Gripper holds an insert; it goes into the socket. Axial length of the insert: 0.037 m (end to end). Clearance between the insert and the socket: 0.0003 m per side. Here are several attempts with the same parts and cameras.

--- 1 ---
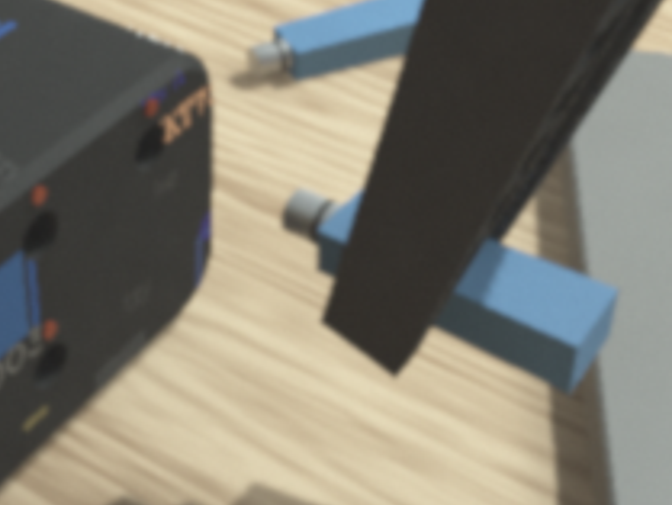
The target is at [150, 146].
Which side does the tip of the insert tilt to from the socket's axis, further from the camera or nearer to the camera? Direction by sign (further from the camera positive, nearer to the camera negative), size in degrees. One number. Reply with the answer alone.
0
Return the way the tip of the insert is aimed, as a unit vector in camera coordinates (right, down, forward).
[-0.83, -0.32, 0.45]

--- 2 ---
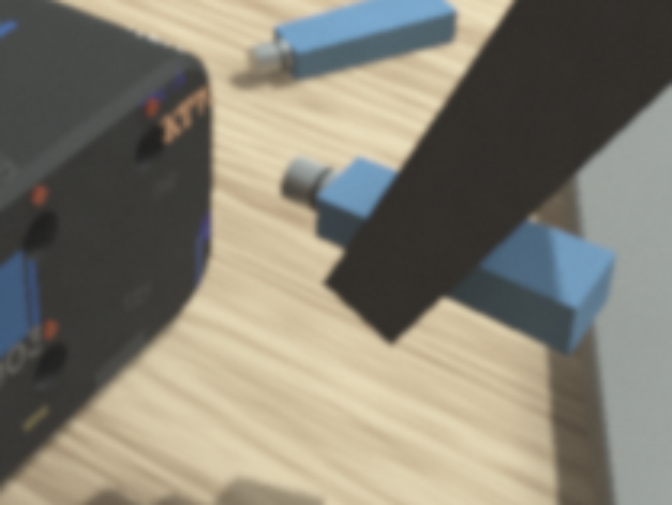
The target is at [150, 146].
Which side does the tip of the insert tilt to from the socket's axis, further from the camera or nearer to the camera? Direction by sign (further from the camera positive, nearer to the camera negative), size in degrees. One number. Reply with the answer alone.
0
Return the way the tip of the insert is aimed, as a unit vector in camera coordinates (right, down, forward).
[-0.84, -0.32, 0.44]

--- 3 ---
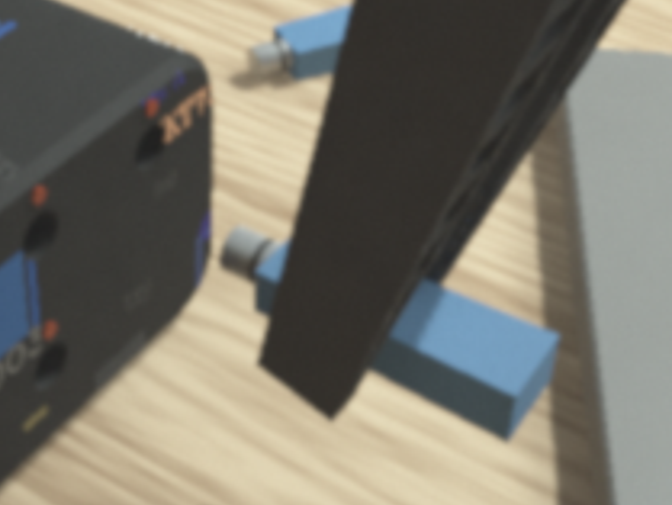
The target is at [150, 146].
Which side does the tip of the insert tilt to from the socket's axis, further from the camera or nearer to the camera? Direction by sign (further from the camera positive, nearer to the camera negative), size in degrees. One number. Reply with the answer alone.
-1
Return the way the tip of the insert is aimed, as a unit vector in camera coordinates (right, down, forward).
[-0.84, -0.33, 0.43]

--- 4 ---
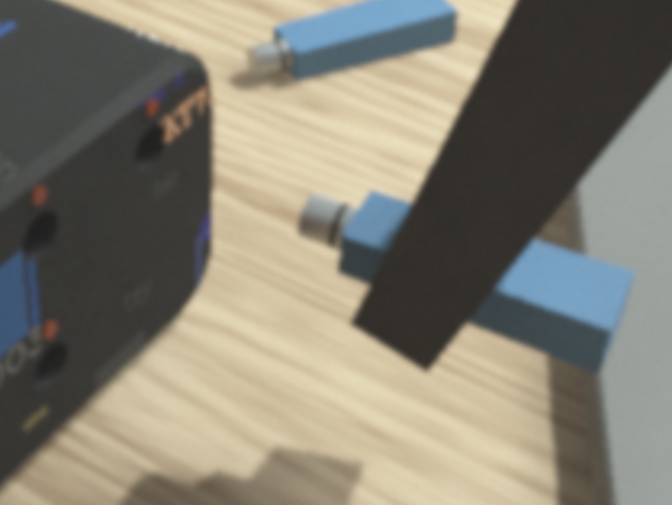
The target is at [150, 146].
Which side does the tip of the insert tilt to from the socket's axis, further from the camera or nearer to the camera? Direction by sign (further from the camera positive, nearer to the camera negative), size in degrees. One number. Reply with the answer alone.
-8
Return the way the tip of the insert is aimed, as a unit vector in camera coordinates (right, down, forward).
[-0.91, -0.29, 0.31]

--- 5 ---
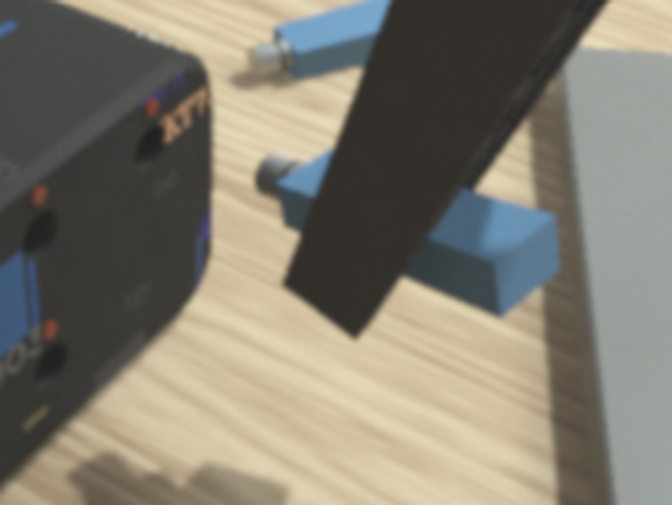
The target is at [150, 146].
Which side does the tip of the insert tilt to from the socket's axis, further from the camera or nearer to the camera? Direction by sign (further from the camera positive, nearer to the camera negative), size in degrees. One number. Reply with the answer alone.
16
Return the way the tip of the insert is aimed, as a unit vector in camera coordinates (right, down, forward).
[-0.71, -0.20, 0.67]

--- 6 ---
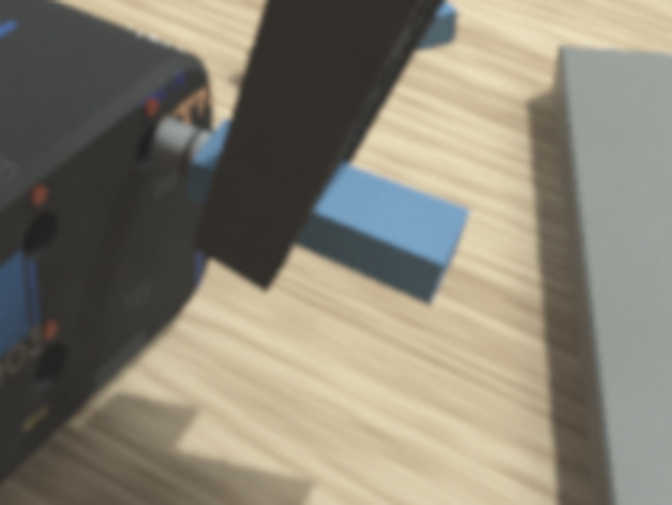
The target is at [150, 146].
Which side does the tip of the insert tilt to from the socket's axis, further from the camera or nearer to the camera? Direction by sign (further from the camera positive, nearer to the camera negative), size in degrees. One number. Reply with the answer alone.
-14
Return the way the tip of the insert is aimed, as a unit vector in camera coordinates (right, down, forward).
[-0.91, -0.35, 0.21]

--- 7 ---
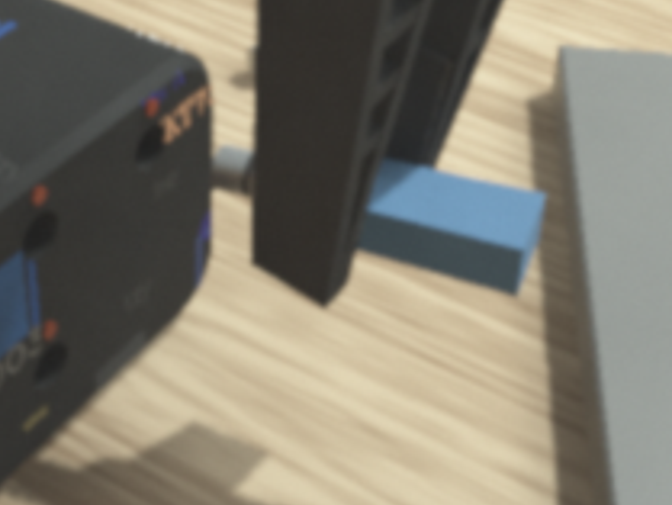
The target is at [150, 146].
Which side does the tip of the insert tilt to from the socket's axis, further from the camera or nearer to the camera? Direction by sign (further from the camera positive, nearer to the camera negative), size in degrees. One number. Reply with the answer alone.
-9
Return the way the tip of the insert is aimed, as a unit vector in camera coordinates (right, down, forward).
[-0.94, -0.21, 0.28]

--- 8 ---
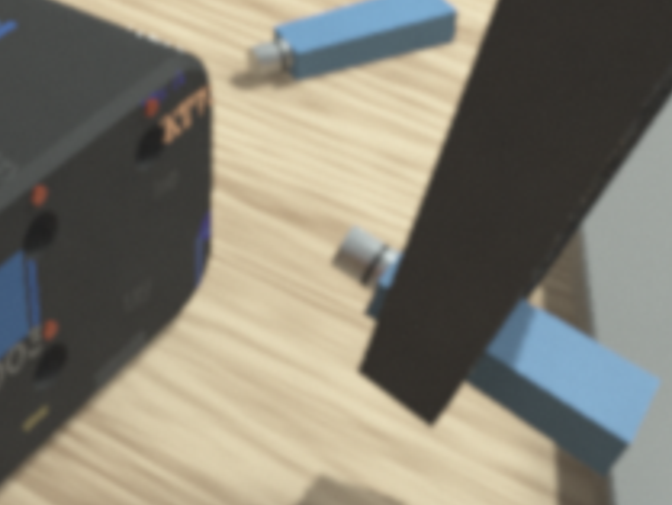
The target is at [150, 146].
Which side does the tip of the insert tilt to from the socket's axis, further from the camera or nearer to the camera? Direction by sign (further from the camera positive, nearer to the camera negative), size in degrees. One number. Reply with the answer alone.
-15
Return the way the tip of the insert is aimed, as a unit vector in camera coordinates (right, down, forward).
[-0.83, -0.51, 0.22]
